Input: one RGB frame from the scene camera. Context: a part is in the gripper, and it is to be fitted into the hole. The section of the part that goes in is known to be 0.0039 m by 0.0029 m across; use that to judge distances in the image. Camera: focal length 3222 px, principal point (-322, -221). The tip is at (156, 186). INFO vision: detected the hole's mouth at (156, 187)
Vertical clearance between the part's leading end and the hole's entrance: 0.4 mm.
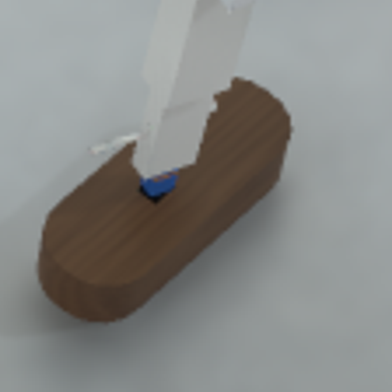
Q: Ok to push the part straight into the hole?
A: No. Swing the part's upper end 2 degrees left and 5 degrees towards the camera, pivoting on its tip. Twist it 19 degrees counterclockwise, as seen from its upper end. Then slide it straight in.
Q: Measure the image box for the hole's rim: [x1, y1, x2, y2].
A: [137, 172, 175, 203]
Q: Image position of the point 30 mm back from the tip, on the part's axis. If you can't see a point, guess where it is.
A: (195, 46)
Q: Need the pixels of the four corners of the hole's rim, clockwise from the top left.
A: (137, 189), (157, 172), (175, 186), (155, 203)
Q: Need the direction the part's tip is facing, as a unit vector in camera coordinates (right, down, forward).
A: [-0.08, 0.74, 0.67]
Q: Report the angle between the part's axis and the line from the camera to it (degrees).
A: 42 degrees
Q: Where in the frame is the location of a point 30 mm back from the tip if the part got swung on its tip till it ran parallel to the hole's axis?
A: (183, 58)
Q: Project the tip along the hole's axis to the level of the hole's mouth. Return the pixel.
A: (156, 187)
